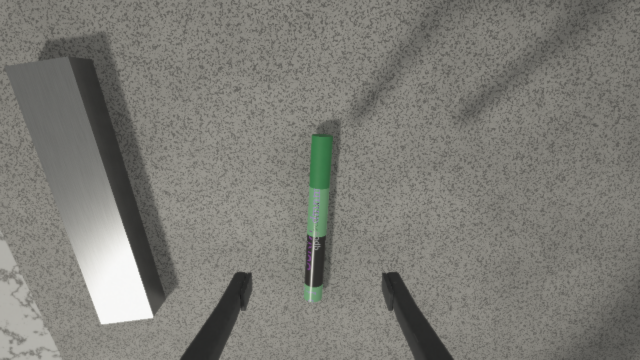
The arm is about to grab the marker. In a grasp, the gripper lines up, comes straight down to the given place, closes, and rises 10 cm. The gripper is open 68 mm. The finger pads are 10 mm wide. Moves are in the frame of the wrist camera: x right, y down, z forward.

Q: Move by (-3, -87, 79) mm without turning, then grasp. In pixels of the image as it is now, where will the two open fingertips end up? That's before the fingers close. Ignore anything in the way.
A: (269, 135) and (358, 136)

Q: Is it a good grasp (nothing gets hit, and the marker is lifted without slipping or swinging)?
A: Yes

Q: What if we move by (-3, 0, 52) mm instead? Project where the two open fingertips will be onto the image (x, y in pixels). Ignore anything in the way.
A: (262, 257) and (362, 257)

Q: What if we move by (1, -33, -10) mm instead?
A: (250, 220) and (386, 220)

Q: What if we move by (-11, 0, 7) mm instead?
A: (234, 277) and (358, 277)

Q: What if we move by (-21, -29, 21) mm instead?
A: (223, 221) and (339, 221)

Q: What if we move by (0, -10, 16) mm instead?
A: (258, 254) and (376, 254)

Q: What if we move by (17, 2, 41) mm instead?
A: (291, 264) and (396, 264)

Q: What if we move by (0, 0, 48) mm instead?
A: (266, 259) and (368, 259)
